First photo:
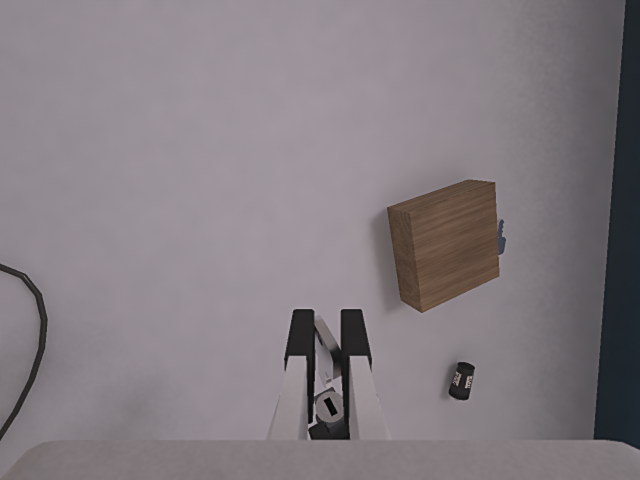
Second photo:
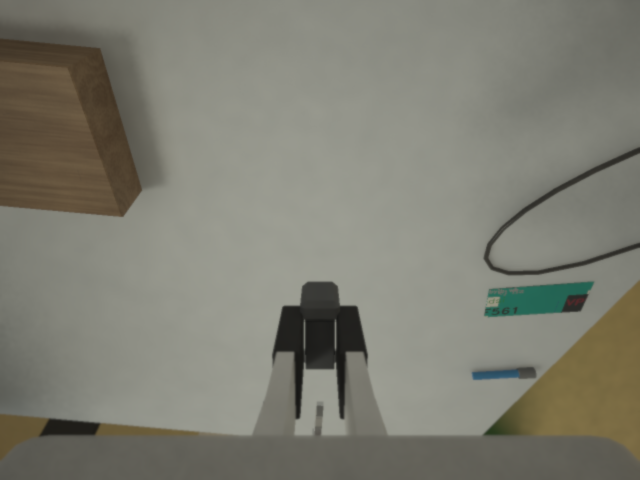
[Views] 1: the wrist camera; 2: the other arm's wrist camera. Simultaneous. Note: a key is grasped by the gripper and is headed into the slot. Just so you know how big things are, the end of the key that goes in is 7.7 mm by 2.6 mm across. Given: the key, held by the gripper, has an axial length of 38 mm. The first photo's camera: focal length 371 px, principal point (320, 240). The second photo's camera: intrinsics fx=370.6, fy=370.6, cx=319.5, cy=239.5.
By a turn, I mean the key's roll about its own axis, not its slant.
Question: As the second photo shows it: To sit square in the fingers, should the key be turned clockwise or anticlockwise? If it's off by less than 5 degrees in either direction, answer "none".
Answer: anticlockwise
